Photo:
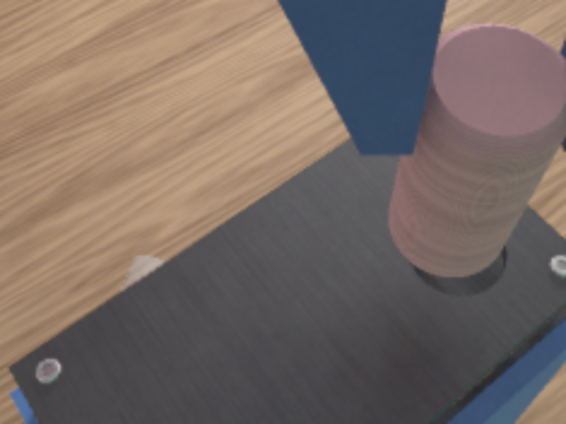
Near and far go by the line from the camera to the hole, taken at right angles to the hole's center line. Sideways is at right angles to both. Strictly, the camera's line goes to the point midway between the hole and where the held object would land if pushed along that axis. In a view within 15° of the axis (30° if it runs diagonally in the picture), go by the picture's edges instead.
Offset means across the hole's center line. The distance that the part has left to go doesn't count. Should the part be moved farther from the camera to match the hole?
Yes
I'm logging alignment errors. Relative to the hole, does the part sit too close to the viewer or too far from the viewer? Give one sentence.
It sits too close to the viewer.
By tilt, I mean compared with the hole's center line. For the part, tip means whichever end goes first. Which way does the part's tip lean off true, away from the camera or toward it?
Away
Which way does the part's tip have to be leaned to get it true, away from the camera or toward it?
Toward
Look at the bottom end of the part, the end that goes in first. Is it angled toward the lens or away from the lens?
away
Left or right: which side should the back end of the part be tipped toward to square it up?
Left
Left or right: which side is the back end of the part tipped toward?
Right
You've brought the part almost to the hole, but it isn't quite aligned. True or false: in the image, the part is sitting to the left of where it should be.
True
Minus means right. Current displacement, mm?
3.0 mm
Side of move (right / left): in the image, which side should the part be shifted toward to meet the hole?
Right
